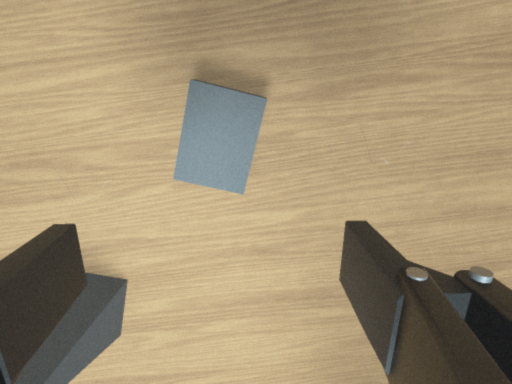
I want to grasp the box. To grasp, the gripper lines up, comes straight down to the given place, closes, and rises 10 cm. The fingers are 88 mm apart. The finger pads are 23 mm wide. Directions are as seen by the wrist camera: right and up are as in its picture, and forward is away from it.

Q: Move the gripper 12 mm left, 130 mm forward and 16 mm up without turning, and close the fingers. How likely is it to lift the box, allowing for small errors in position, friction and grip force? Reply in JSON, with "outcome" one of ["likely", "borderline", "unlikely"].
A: {"outcome": "unlikely"}

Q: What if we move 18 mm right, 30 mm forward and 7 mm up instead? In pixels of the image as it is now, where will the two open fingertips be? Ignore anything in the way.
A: [162, 225] and [365, 223]

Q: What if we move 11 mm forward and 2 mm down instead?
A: [98, 254] and [334, 251]

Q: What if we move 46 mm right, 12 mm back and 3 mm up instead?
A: [215, 254] and [502, 250]

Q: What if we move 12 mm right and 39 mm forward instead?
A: [155, 238] and [346, 236]

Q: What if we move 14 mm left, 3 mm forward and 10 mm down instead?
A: [45, 281] and [299, 277]

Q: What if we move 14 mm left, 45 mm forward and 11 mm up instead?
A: [104, 213] and [288, 211]

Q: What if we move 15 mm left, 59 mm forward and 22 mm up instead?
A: [114, 190] and [283, 189]

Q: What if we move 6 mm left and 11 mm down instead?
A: [65, 287] and [325, 282]
